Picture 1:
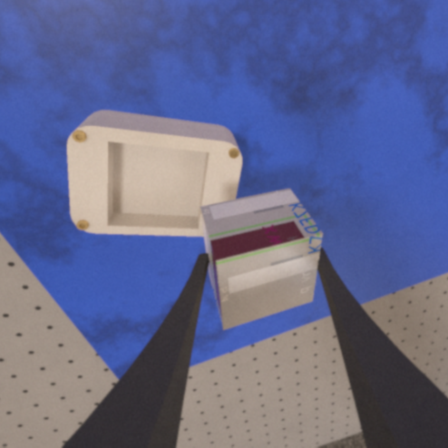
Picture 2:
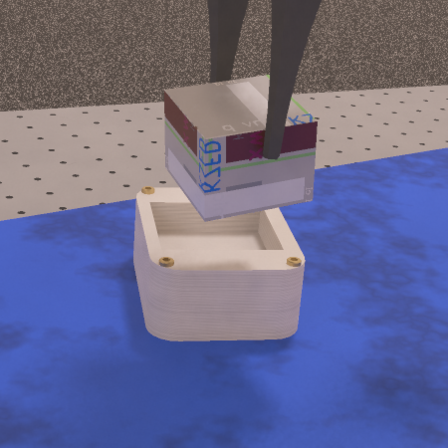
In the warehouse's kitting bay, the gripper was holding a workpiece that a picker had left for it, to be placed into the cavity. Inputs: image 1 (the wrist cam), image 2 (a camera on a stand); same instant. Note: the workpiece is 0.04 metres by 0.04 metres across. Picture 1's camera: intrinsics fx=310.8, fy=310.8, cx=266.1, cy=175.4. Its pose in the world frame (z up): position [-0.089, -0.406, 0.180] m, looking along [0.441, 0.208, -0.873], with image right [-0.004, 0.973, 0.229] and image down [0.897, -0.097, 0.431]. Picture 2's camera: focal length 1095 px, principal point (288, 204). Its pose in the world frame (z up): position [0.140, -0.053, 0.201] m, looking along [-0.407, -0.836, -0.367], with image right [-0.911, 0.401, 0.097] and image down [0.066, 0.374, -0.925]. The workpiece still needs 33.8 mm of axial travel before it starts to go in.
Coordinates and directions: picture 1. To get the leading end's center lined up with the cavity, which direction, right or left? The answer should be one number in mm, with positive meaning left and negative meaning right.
41.3
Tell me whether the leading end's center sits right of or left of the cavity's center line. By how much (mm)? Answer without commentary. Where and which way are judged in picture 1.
right, 41.3 mm
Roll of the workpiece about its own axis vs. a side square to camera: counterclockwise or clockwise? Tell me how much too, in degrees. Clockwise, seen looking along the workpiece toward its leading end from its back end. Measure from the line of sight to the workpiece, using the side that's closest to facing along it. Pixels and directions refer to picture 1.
clockwise, 17°
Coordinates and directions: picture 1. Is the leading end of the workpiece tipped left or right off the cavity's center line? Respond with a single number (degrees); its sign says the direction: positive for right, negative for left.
-7
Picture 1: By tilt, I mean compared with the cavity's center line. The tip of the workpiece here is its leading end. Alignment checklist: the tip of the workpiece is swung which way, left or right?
left
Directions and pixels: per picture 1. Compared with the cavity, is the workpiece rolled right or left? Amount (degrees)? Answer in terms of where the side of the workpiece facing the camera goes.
left, 13°
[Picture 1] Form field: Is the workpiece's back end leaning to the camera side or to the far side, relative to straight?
The back end leans 6° to the far side.
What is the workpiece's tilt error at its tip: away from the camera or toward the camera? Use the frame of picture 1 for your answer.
The tip is off by 6° toward the camera.
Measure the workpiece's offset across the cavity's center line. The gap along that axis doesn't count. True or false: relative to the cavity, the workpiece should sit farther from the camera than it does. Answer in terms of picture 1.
False
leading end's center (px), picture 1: (247, 231)
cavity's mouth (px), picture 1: (157, 189)
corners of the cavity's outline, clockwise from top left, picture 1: (107, 141), (209, 152), (198, 229), (107, 225)
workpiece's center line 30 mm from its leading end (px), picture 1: (270, 281)
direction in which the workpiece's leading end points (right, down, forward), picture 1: [-0.34, -0.51, 0.79]
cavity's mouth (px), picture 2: (214, 225)
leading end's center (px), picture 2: (237, 184)
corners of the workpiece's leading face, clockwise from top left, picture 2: (165, 168), (266, 150), (312, 201), (204, 222)
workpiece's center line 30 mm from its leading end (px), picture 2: (239, 107)
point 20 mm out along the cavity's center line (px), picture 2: (217, 178)
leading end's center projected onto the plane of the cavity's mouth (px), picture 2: (230, 270)
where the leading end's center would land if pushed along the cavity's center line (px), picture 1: (236, 195)
